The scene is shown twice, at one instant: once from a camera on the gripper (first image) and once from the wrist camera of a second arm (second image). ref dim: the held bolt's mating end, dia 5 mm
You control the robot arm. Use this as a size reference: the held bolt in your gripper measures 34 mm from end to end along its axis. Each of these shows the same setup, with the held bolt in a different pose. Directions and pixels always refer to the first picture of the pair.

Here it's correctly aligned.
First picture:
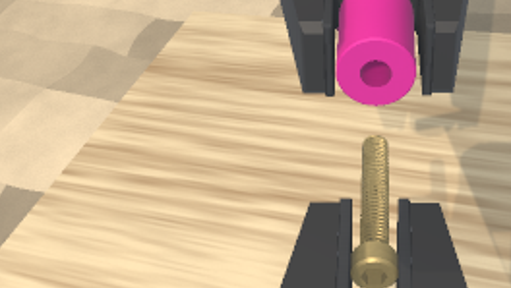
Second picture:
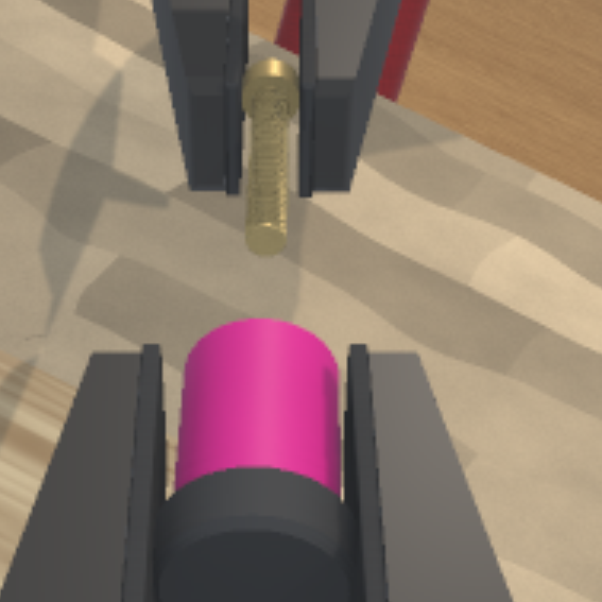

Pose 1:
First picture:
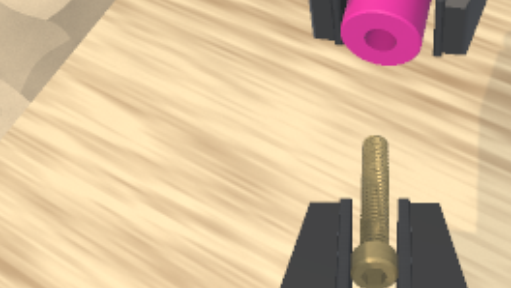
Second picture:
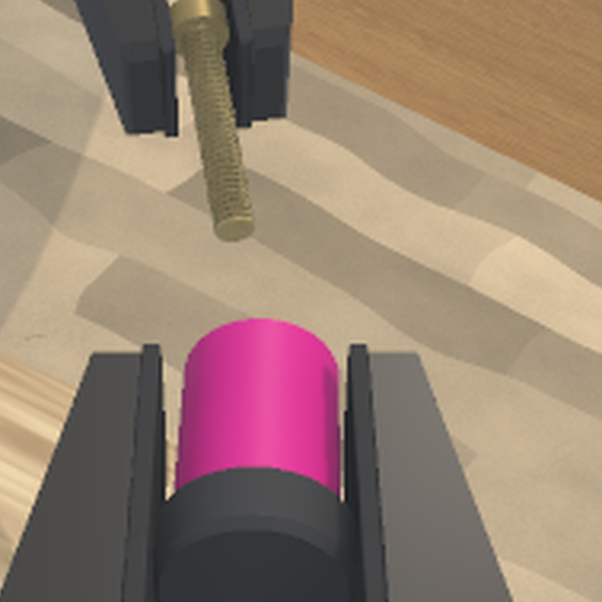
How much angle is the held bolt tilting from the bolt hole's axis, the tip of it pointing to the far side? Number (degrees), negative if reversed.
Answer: 19.5
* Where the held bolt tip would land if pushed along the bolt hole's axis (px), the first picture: (398, 42)

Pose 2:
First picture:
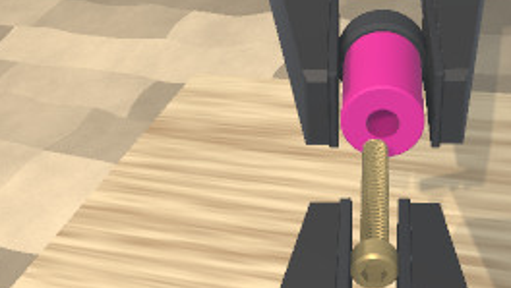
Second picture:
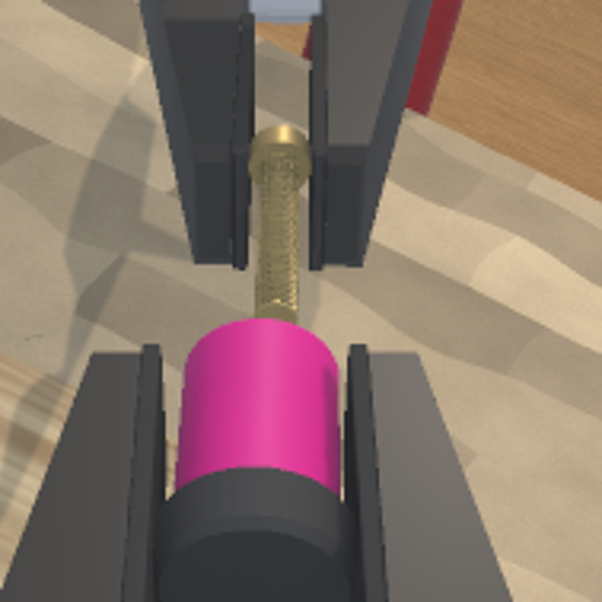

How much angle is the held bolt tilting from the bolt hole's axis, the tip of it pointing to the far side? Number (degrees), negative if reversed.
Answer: -1.5
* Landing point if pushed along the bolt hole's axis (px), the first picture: (375, 123)
